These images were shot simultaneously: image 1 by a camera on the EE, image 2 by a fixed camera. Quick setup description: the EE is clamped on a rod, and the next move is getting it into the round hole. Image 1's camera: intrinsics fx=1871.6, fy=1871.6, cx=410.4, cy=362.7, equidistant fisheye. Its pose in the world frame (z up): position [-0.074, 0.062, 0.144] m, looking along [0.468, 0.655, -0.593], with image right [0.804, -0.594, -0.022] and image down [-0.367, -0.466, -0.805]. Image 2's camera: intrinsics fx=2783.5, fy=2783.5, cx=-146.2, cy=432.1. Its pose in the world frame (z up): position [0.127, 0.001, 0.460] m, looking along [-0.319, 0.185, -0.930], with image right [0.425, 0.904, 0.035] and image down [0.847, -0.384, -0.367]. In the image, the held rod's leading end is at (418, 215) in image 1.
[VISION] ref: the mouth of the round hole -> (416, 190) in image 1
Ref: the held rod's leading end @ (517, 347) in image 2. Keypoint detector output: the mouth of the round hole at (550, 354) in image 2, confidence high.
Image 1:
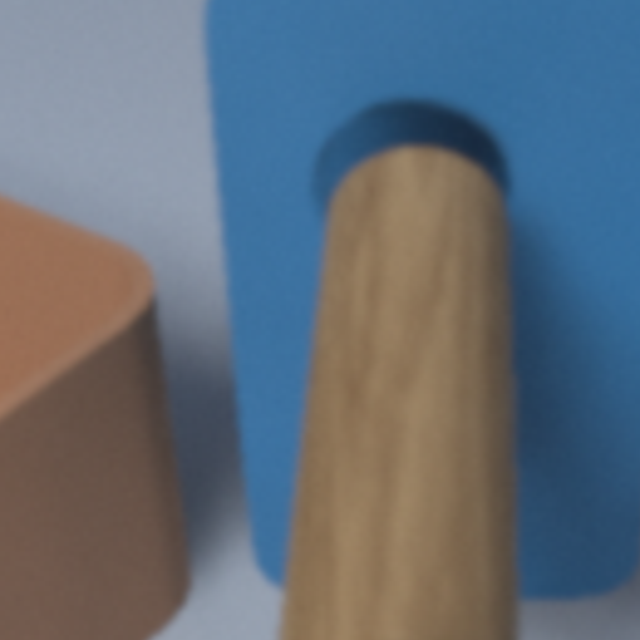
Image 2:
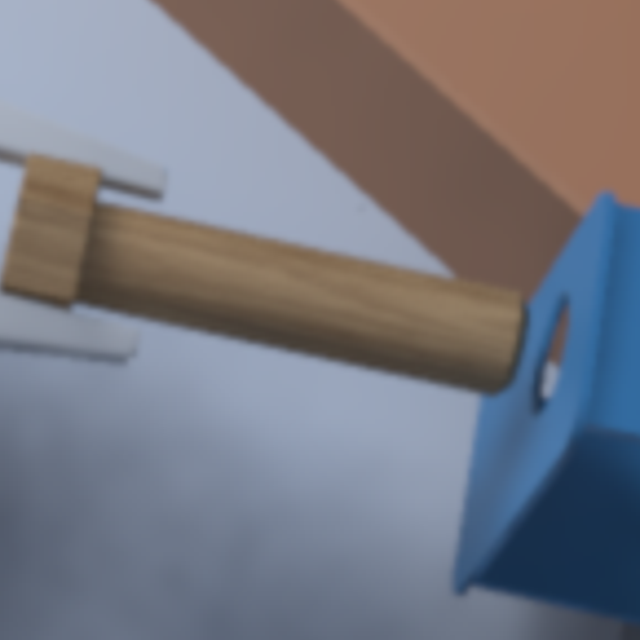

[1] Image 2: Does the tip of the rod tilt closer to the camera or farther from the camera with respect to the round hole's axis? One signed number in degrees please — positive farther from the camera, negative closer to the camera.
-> -0.1
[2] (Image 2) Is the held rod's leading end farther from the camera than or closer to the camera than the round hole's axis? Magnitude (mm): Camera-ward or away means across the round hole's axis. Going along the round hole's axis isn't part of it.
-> closer, 0.6 mm
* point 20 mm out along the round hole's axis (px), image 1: (411, 303)
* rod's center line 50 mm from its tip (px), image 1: (402, 563)
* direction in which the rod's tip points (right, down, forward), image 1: [0.03, -0.59, 0.80]
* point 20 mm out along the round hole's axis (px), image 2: (429, 327)
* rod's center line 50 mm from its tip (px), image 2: (216, 281)
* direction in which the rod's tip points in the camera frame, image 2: [0.97, 0.22, -0.05]
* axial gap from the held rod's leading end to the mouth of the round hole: 5.5 mm
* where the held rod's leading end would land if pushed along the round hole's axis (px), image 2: (551, 355)
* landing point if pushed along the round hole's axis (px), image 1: (419, 186)
